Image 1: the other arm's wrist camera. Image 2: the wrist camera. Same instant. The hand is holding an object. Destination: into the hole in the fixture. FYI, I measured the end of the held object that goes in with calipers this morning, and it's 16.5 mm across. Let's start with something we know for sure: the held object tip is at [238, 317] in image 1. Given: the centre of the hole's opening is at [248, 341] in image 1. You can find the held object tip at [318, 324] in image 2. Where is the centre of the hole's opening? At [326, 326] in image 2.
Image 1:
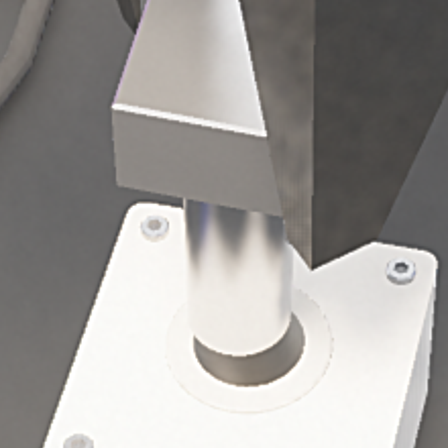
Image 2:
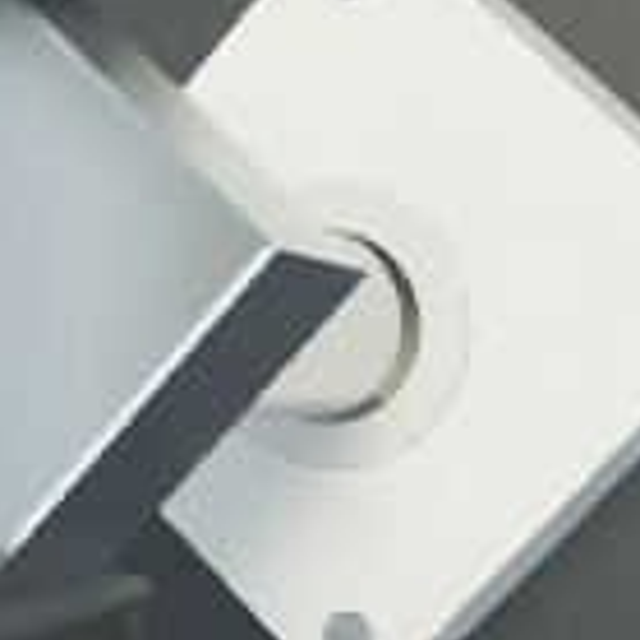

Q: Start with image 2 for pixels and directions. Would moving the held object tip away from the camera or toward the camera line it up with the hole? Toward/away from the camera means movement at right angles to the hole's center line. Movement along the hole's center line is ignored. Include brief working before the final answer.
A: Image 2: leading end at [318, 324], hole at [326, 326]
Image 1: leading end at [238, 317], hole at [248, 341]
Let g be the gap along the axis, d the offset away from image 2's camera, and s the offset downward in image 2
s ≈ -0.2 mm
In image 2 it looks 0.7 mm out along the axis: 0.32 g + 0.95 d = 0.7
In image 1 it looks 3.7 mm out along the axis: 0.59 g + 0.42 d + 0.68 s = 3.7
Solving: g = 7.9 mm, d = -1.9 mm
So: Away
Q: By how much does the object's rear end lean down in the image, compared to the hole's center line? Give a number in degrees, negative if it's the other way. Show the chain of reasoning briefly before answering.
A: Leading end at [318, 324]
50 mm back along its center line: [70, 285]
If it were straight, that would be at [69, 341]
The difference has a component of 55.9 px up in the image
At about 15.49 px/mm, that's 55.9 / 15.49 = 3.6 mm
Its rear end leans asin(3.6 / 50) = 4° that way, so its leading end points down in the image
So: -4
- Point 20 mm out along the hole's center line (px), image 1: [245, 263]
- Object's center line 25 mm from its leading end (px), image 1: [239, 224]
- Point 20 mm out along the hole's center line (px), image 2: [250, 331]
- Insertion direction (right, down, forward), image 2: [0.41, 0.00, 0.91]
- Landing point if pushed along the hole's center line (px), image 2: [345, 322]
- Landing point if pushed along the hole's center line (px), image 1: [239, 347]
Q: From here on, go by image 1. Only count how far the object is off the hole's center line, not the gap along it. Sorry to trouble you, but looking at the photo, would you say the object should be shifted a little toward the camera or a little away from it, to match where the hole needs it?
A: away
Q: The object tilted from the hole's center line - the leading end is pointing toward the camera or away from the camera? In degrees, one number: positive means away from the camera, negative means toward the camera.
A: 4
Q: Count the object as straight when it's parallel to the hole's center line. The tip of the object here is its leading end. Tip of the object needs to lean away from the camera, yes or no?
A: No
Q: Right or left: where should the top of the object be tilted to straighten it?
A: left
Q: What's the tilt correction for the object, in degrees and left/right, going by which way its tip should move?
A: 2° right
